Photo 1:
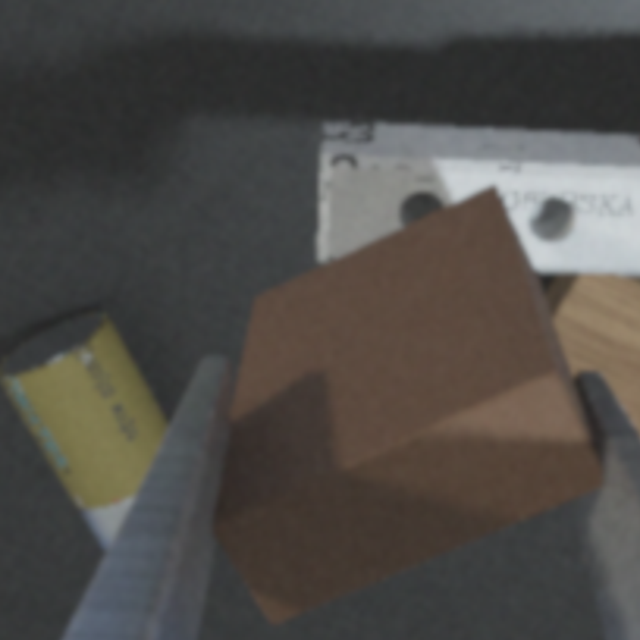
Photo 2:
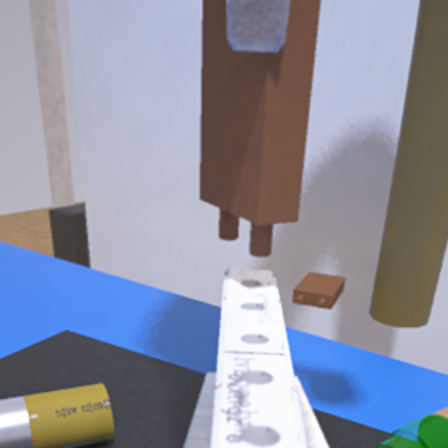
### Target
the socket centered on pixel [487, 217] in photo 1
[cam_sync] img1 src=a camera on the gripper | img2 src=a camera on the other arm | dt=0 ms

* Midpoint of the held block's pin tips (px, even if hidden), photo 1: (392, 255)
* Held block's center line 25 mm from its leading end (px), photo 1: (396, 315)
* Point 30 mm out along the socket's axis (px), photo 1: (506, 283)
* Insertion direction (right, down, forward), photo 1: [-0.01, -0.45, 0.89]
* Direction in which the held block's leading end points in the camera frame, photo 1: [-0.01, -0.45, 0.89]
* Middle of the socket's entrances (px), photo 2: (252, 294)
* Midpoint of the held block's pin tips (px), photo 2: (243, 246)
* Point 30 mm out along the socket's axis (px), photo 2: (258, 195)
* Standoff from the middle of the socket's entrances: 10.9 mm
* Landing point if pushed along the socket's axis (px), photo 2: (241, 278)
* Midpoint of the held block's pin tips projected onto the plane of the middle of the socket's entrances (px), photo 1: (391, 232)

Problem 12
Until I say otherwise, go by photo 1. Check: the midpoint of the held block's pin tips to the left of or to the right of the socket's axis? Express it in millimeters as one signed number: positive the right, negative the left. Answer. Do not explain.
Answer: -16.0

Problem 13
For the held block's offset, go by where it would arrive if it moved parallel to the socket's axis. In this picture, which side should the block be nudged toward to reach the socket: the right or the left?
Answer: It should be nudged toward the right.

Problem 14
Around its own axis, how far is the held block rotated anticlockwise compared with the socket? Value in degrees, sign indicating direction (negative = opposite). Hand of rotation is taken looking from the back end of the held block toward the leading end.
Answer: 29.1

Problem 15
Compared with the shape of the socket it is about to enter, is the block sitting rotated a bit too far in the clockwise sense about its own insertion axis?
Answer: No

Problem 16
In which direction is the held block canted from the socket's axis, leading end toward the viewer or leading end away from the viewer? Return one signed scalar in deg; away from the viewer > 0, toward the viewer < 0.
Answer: 0.0

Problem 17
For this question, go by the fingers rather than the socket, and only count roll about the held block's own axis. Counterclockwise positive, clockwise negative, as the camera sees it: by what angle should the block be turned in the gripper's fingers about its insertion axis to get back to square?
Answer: -29.1°

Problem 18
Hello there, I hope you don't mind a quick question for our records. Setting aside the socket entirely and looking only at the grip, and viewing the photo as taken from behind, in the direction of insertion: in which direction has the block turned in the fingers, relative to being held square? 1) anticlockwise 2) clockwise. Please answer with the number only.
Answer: 1
